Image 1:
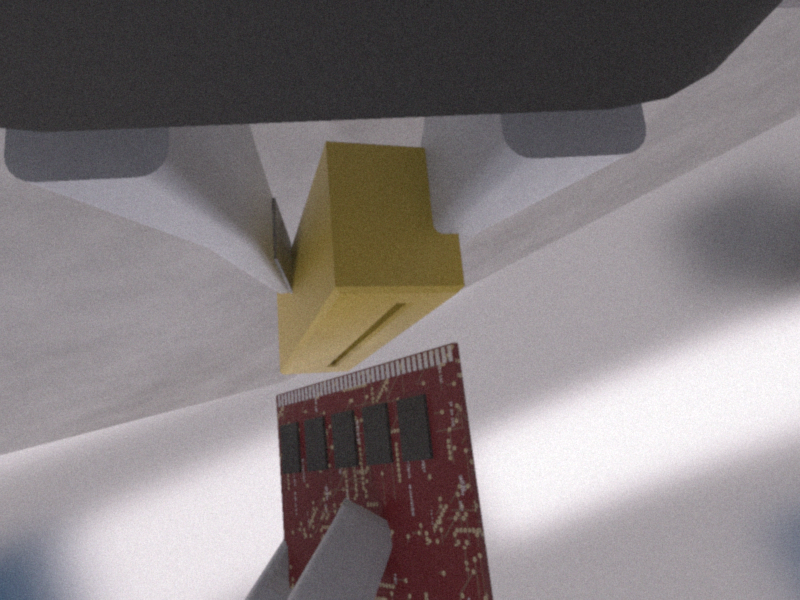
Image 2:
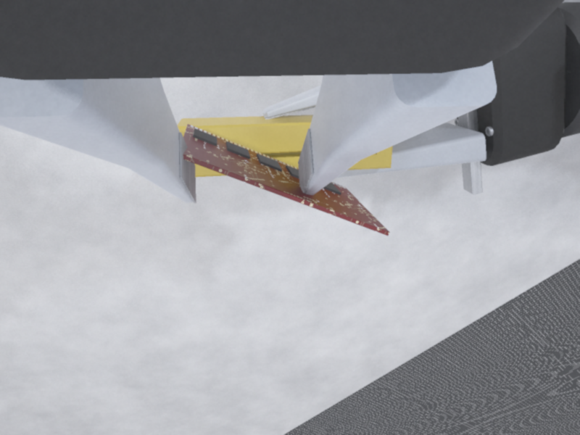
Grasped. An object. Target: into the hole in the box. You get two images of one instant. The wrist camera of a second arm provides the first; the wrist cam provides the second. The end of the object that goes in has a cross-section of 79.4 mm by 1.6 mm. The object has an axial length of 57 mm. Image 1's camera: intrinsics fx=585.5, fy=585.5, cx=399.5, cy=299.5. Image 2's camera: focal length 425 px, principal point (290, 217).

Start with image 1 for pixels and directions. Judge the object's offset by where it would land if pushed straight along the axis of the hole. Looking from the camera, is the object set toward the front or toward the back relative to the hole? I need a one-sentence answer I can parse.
It is set toward the back.
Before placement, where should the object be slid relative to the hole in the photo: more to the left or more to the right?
It should be slid more to the right.
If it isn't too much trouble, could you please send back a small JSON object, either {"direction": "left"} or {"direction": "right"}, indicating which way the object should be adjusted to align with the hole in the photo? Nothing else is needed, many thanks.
{"direction": "right"}
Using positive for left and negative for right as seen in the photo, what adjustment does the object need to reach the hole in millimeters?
-3 mm
